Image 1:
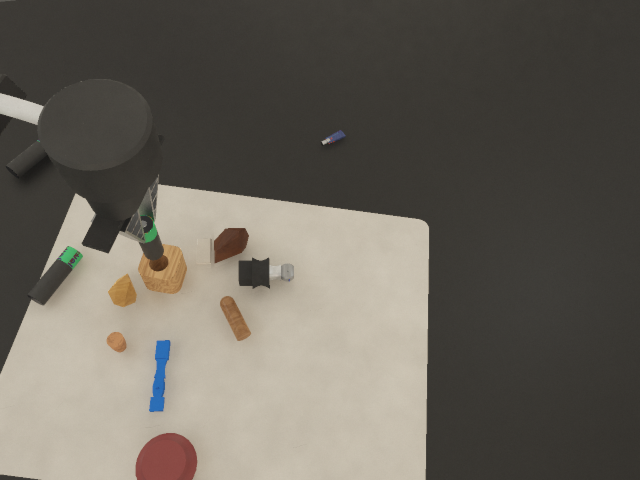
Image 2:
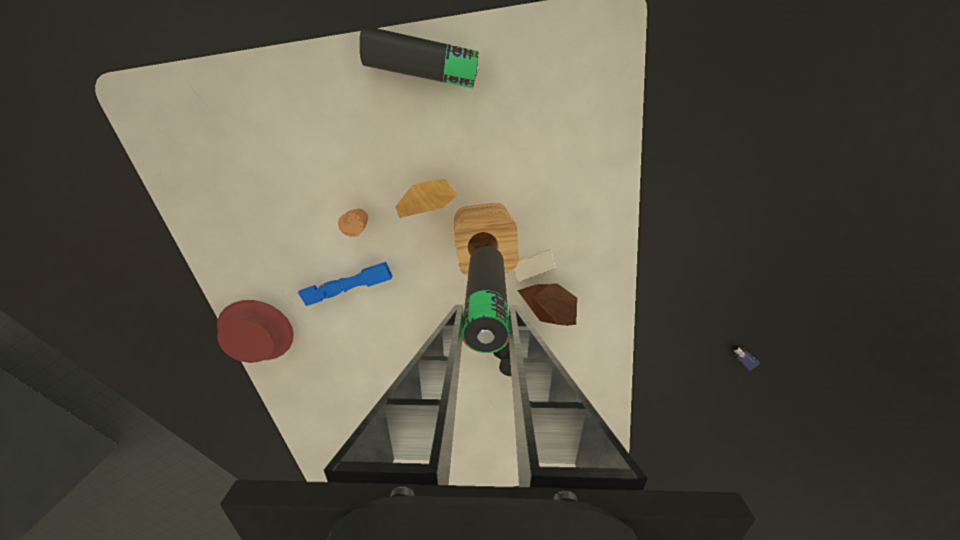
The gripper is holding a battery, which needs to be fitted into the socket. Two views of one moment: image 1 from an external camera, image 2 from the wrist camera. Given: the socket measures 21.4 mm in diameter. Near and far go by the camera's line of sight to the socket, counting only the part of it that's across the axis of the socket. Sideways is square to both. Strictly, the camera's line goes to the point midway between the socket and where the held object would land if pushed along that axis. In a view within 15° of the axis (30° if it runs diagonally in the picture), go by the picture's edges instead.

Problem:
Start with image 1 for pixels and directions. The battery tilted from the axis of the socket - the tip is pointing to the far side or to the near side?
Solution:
far side
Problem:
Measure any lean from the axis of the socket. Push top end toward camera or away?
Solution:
away
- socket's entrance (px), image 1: (158, 262)
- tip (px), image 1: (153, 251)
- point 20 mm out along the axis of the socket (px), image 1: (155, 254)
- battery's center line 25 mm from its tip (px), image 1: (150, 242)
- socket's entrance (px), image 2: (483, 247)
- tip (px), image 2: (486, 261)
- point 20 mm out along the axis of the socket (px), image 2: (485, 257)
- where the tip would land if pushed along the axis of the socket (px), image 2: (483, 246)
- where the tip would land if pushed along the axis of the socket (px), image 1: (158, 262)
